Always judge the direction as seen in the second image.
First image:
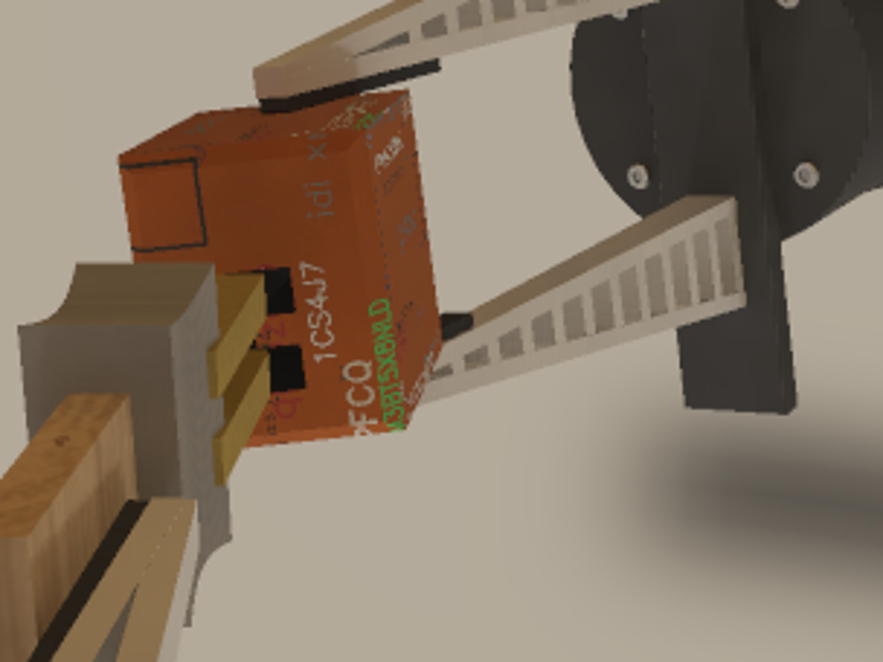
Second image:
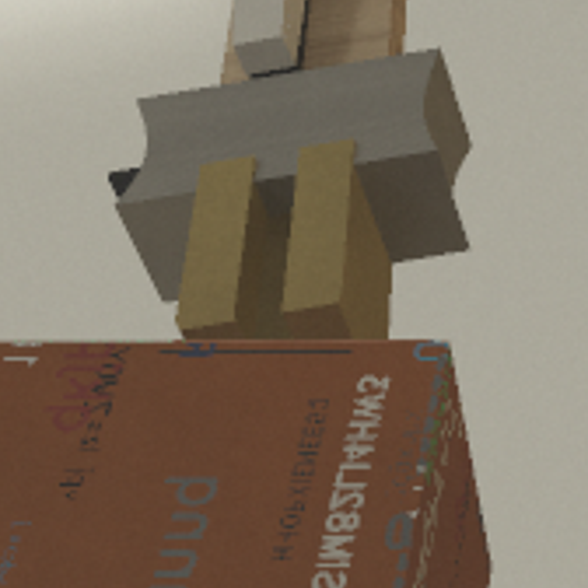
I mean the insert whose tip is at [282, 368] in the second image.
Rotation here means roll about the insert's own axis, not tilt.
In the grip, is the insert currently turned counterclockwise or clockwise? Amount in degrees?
clockwise, 2 degrees
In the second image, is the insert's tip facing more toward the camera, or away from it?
toward
